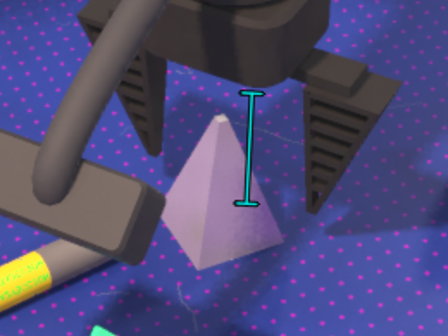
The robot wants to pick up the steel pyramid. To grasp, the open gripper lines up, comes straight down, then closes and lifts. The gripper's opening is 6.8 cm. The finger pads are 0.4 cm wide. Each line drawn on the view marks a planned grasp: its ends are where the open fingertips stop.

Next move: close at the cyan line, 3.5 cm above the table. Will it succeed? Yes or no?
No
